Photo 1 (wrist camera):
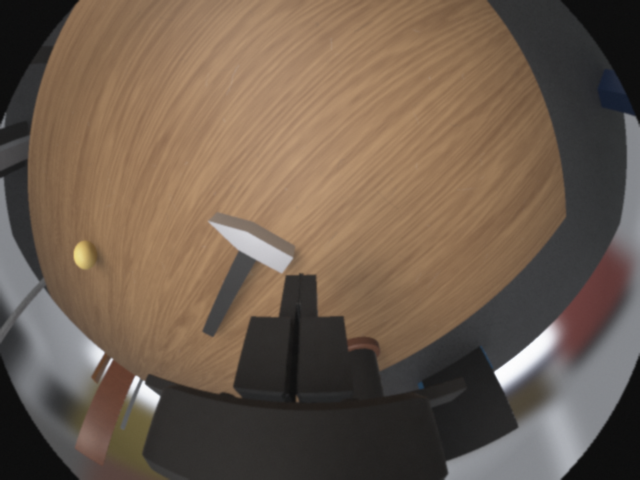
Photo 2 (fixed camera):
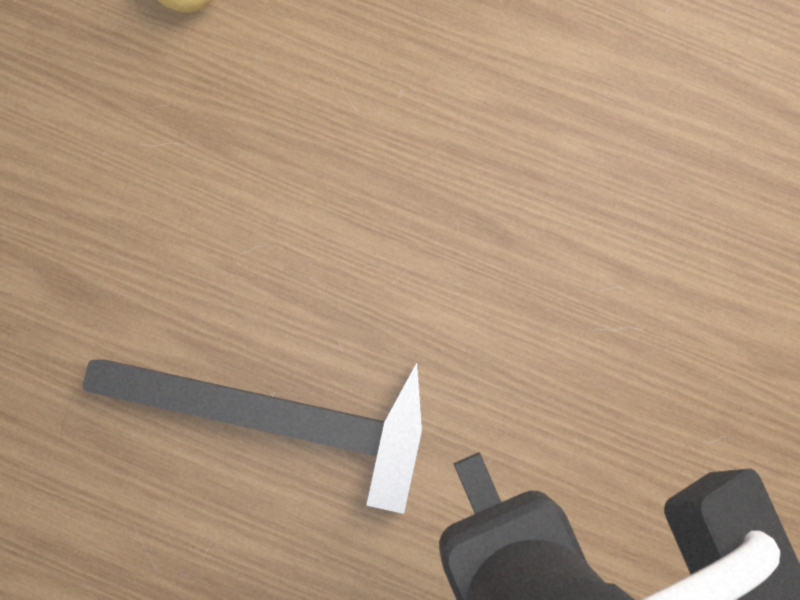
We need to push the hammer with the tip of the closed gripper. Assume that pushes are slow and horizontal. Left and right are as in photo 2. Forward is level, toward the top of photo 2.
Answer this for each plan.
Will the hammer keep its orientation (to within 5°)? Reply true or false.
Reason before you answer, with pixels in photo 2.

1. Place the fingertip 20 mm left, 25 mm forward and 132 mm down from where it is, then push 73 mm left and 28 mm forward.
Center of mass: [378, 442]
Path: [451, 469] to [353, 430]
Looking along the push, its line passes 1 mm right of the center of mass.
That leaves almost no lever to turn it.
Answer: true
